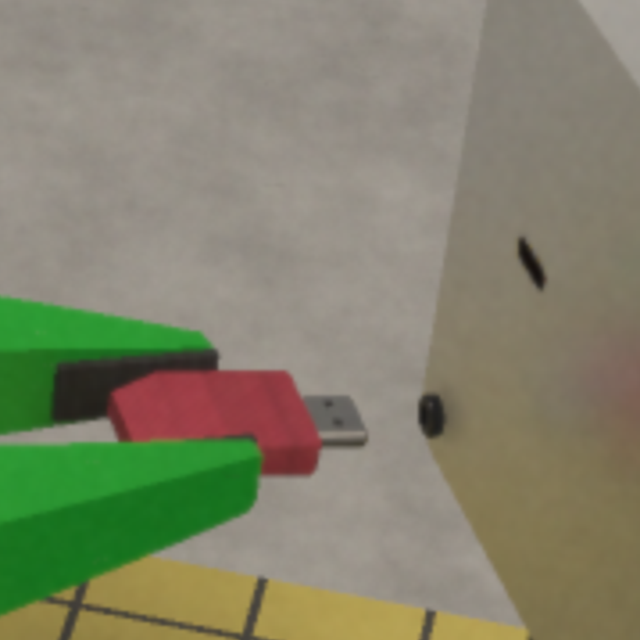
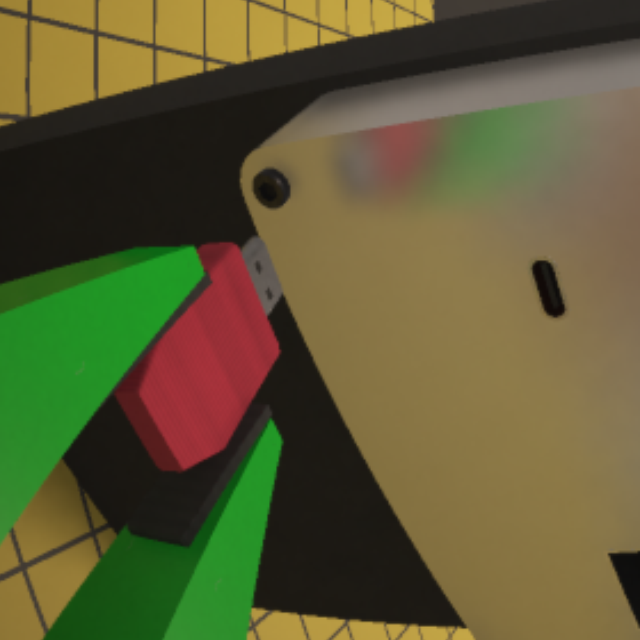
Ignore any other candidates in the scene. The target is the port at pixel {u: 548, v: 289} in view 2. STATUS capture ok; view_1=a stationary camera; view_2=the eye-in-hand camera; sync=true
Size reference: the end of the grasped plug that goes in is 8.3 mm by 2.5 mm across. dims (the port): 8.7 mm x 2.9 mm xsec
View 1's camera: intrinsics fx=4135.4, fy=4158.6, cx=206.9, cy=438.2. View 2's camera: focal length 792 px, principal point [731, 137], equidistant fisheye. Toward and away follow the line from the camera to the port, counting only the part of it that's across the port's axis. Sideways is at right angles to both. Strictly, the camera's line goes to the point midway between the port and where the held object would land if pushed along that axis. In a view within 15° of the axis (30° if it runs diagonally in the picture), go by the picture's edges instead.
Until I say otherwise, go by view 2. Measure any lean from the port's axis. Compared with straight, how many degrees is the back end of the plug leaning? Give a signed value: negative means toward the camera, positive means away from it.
-2°

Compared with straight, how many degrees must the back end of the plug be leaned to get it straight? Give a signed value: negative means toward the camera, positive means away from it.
+2°

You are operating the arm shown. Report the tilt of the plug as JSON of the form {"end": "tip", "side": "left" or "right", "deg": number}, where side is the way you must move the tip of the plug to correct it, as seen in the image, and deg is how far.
{"end": "tip", "side": "right", "deg": 3}

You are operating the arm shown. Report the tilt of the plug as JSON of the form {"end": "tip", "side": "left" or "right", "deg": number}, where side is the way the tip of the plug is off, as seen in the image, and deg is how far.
{"end": "tip", "side": "left", "deg": 3}

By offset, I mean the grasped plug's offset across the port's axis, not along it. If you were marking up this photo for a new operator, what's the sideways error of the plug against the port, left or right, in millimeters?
Left, 31.1 mm
